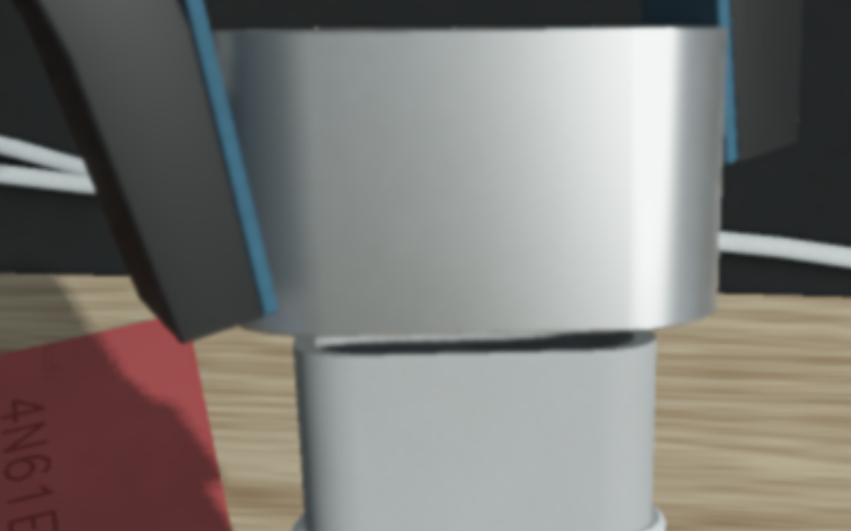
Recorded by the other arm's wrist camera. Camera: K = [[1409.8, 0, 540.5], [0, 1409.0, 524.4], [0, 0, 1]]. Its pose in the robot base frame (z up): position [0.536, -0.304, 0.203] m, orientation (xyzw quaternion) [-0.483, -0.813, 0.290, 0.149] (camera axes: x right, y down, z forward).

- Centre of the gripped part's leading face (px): [474, 310]
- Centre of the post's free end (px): [475, 337]
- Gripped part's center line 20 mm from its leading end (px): [469, 70]
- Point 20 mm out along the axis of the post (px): [471, 137]
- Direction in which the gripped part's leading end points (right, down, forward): [0.01, 0.94, 0.35]
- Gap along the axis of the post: 7 mm
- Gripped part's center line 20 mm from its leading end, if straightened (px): [469, 70]
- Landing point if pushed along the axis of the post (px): [476, 389]
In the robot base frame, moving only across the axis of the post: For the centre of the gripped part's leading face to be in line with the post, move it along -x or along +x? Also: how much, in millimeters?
-x, 15 mm
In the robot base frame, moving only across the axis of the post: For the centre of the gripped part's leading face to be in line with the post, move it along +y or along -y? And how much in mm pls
-y, 10 mm
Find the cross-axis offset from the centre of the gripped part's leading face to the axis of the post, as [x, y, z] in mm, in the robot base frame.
[-14.8, -9.9, -10.8]
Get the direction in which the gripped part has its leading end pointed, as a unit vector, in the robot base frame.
[0.47, 0.23, -0.85]
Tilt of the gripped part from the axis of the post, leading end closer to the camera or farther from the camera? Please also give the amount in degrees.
0°
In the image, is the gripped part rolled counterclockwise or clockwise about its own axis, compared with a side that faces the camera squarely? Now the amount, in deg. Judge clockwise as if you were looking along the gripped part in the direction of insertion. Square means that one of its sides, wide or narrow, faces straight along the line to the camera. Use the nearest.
Counterclockwise, 1°
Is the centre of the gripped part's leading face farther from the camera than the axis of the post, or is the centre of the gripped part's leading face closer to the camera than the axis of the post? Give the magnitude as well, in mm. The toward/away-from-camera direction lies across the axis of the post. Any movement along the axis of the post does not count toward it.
Closer, 21 mm
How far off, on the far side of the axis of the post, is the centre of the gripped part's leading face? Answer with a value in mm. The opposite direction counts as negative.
-21
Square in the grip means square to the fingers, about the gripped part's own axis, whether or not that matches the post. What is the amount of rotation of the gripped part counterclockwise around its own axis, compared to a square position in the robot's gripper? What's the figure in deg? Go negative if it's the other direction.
-24
